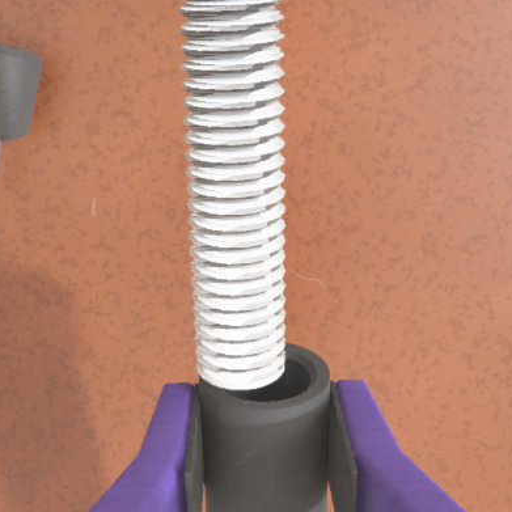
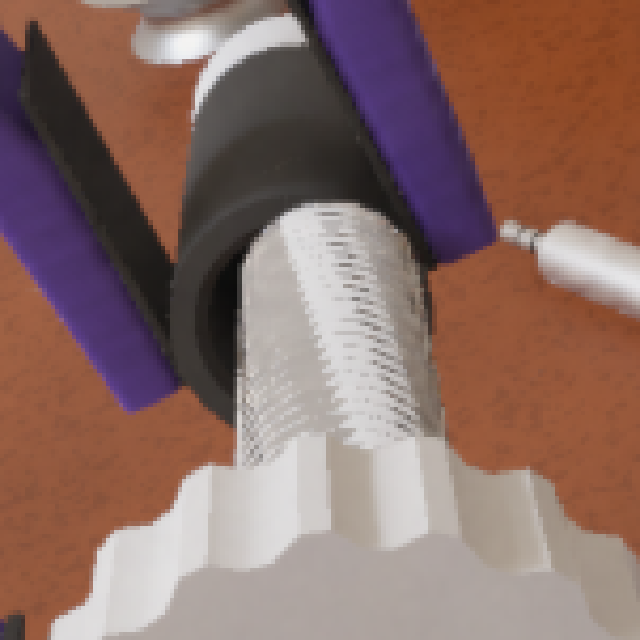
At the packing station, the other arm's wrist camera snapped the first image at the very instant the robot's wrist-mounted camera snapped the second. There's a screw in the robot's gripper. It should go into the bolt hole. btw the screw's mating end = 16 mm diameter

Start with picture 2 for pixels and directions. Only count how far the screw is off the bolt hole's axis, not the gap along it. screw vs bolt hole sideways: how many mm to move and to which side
2.7 mm, left
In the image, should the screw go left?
Yes
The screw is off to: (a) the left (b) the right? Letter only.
b
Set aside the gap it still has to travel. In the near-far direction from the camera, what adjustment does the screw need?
Move it farther from the camera.
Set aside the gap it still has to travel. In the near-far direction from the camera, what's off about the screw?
It's too near the camera.
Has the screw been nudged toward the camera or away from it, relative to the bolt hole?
Toward it
